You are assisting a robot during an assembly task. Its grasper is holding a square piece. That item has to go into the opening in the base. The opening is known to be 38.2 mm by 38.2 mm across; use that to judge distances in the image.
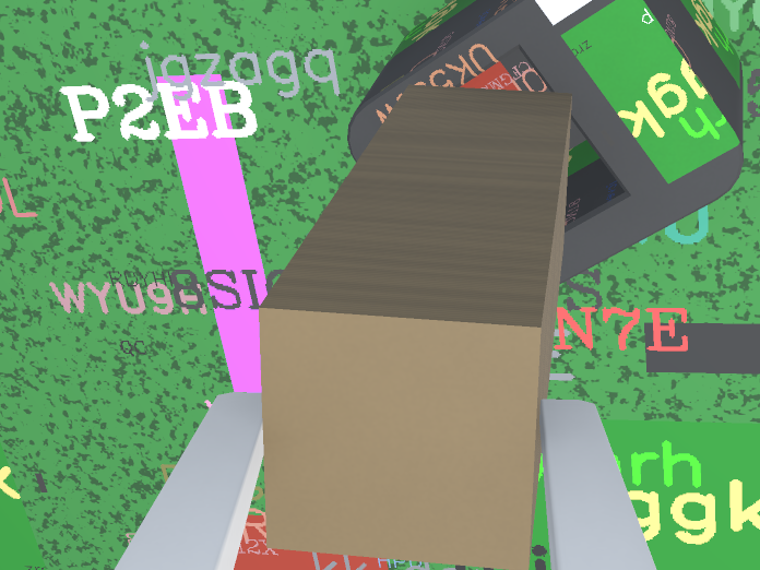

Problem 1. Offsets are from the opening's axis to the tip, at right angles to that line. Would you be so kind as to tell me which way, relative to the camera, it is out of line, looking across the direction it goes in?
Toward the camera

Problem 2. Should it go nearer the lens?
No

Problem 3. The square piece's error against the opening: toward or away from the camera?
Toward

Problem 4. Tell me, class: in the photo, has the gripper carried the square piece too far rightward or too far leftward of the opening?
It has carried it too far leftward.

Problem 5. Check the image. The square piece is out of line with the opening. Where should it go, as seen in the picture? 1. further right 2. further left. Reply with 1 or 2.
1

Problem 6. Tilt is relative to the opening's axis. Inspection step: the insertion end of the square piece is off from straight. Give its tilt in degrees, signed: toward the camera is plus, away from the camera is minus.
-10°
